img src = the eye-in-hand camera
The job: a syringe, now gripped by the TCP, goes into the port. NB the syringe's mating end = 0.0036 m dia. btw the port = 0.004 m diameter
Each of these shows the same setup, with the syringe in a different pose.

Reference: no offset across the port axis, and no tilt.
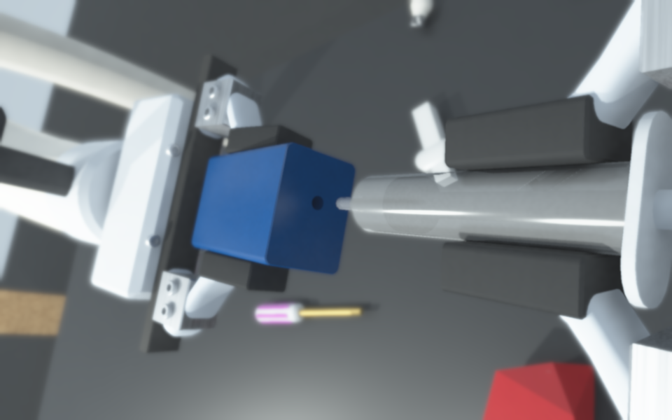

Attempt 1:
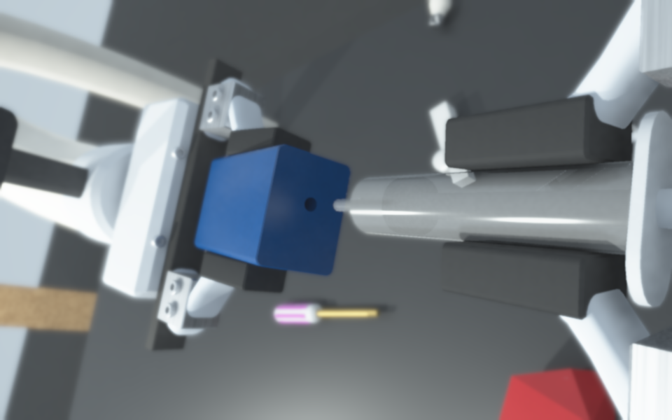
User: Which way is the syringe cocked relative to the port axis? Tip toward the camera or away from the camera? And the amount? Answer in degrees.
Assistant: 5 degrees toward
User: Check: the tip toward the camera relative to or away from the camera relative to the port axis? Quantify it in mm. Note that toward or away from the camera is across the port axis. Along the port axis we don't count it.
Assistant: 1.0 mm away
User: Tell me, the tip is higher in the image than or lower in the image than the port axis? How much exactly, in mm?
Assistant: 0.0 mm
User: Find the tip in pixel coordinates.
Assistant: (337, 205)
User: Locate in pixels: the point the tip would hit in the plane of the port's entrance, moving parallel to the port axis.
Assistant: (313, 204)

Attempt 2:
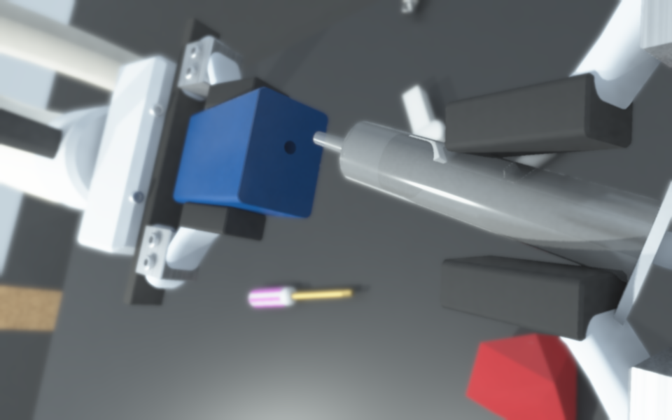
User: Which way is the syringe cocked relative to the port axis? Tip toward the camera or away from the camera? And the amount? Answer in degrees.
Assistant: 12 degrees toward
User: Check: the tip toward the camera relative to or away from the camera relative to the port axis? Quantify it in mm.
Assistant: 6.6 mm toward
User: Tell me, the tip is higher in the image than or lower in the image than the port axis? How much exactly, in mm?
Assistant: 1.3 mm higher
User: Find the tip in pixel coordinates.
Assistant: (317, 137)
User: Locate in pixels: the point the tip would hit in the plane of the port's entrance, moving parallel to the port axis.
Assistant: (269, 146)

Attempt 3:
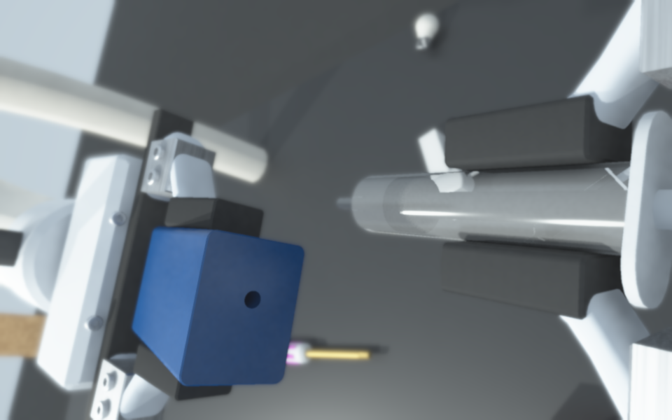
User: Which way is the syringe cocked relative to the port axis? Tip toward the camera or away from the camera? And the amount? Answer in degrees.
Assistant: 4 degrees toward
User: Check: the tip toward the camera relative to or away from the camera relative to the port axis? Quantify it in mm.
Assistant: 21.1 mm away
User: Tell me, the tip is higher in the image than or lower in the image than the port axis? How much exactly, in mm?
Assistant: 25.3 mm higher
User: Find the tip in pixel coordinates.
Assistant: (340, 203)
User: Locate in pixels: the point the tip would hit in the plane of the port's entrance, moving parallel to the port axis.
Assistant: (340, 203)

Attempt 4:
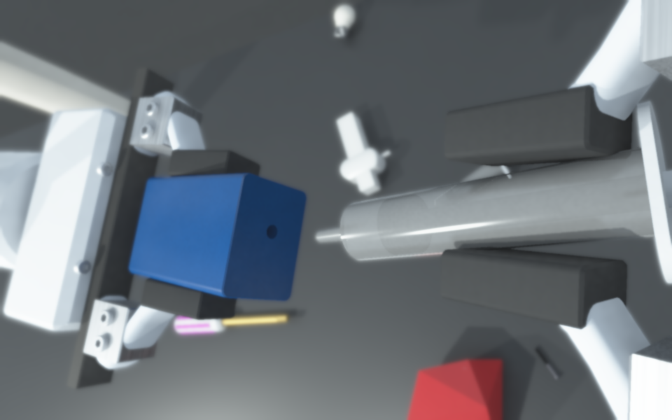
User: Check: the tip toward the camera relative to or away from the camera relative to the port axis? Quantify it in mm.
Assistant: 2.1 mm toward
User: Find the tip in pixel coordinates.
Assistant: (319, 236)
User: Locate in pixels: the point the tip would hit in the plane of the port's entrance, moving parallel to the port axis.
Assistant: (266, 231)
